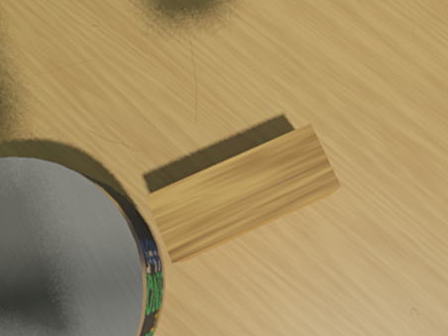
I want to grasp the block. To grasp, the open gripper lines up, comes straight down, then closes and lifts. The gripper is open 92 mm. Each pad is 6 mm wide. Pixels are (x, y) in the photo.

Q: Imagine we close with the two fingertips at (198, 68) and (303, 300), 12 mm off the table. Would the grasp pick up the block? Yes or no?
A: Yes
